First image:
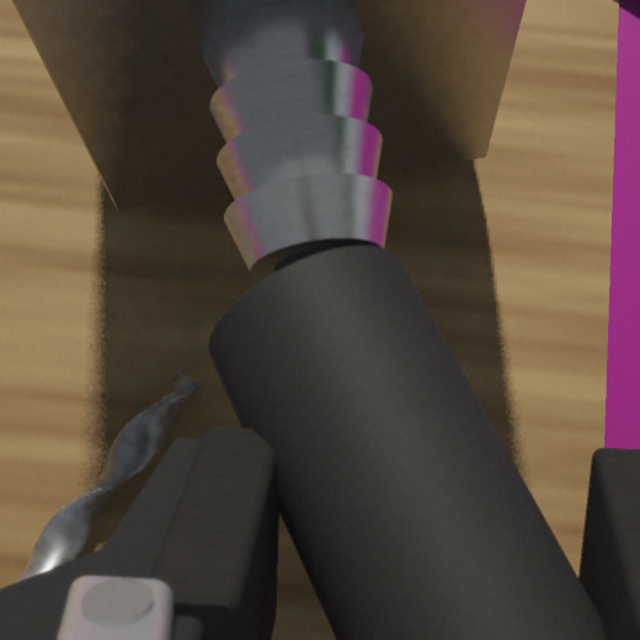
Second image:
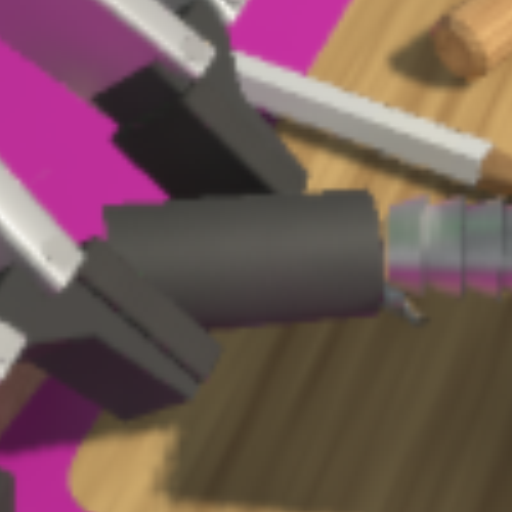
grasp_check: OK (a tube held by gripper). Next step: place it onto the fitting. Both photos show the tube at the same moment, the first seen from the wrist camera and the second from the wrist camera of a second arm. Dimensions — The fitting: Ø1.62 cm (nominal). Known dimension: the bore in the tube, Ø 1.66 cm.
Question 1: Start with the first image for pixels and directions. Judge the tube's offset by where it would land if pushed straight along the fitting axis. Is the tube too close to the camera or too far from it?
Too far
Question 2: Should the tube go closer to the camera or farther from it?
Closer
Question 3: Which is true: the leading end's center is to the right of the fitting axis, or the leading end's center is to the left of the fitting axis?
Left
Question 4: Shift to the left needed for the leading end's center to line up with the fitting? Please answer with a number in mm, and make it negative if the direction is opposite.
-2
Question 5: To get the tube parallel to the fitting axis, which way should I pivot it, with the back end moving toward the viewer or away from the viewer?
Away
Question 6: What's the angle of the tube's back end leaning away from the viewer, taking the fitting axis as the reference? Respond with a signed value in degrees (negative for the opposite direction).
-10
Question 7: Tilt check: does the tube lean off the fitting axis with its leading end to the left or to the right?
Left
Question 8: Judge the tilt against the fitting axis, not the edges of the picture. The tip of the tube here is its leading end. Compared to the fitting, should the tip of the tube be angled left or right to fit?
Right.
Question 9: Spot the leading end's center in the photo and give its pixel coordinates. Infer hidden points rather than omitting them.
(307, 308)
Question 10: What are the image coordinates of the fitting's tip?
(317, 262)
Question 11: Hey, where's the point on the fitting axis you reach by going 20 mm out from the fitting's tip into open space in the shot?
(350, 475)
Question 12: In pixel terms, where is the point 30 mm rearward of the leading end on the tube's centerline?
(451, 597)
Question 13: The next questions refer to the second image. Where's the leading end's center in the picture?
(371, 252)
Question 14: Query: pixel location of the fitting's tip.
(390, 245)
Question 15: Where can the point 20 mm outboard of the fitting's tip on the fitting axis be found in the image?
(261, 242)
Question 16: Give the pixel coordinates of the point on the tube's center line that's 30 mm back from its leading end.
(175, 267)
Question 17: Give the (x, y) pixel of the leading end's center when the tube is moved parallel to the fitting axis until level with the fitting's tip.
(392, 252)
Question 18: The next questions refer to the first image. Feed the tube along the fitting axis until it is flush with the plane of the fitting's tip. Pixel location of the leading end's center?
(302, 276)
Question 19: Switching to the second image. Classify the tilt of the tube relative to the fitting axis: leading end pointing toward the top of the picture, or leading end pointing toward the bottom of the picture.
Up
